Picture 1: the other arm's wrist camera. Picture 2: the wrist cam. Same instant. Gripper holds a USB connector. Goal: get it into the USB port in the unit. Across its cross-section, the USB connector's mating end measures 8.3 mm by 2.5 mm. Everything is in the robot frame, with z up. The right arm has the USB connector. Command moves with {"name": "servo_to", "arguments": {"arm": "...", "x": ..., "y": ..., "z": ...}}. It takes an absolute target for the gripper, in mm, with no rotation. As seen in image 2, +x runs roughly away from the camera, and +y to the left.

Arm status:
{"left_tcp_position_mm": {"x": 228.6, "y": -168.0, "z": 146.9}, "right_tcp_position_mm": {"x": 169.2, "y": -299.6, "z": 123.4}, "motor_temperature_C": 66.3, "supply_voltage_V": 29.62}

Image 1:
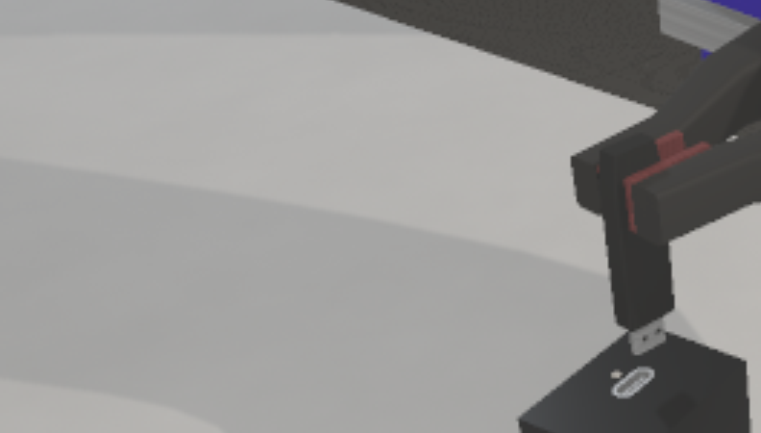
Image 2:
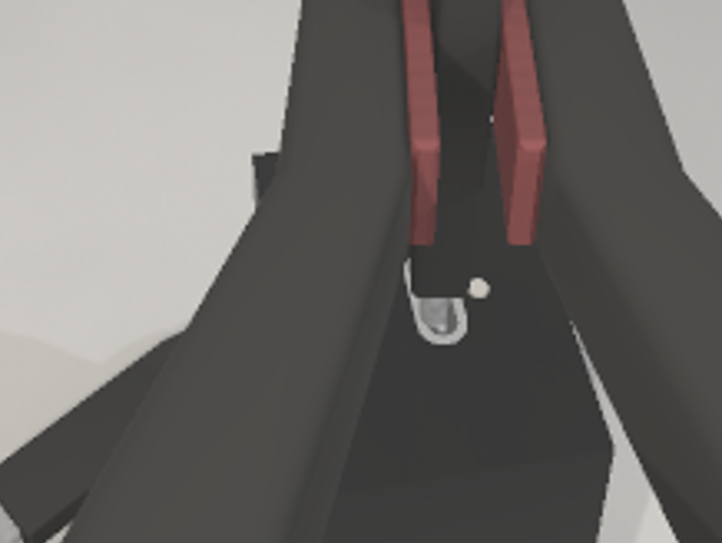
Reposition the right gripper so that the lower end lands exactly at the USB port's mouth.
{"name": "servo_to", "arguments": {"arm": "right", "x": 173.6, "y": -300.2, "z": 116.2}}

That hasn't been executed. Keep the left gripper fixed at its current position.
{"name": "servo_to", "arguments": {"arm": "left", "x": 228.6, "y": -168.0, "z": 146.9}}
